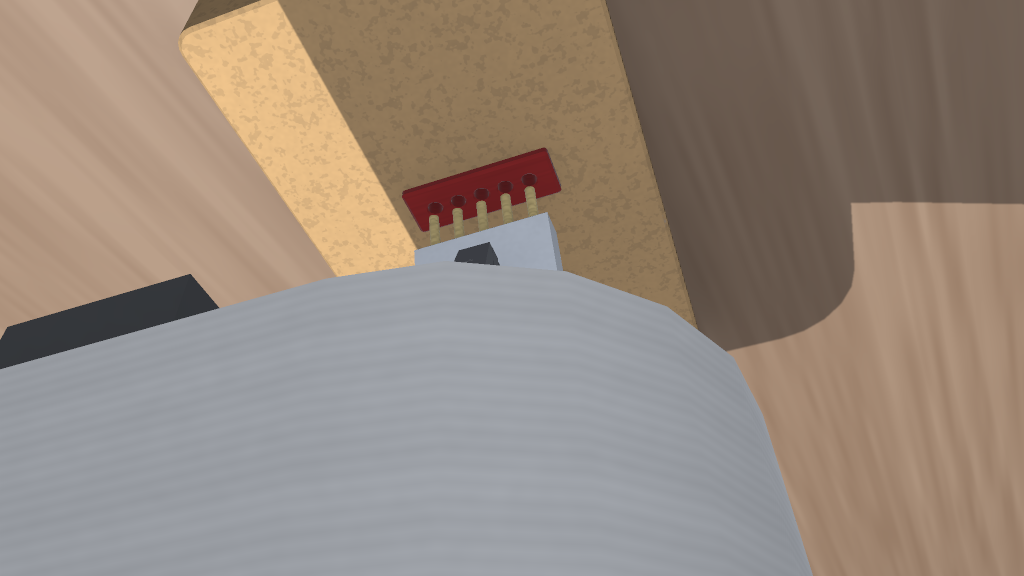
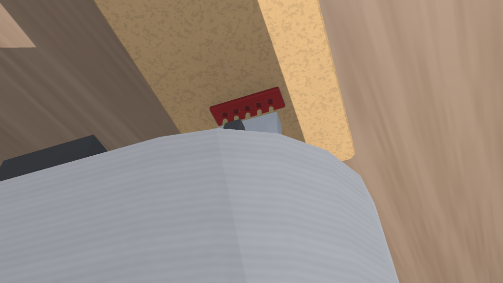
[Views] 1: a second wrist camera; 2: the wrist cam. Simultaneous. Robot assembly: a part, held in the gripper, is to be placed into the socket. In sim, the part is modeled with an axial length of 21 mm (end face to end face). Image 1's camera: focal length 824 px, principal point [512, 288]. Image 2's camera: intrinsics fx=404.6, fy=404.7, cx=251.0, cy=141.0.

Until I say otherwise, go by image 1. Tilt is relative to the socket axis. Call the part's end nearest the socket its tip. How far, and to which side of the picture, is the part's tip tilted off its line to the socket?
4° to the left
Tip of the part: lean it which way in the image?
Right
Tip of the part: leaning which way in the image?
Left
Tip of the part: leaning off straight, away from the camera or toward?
Toward
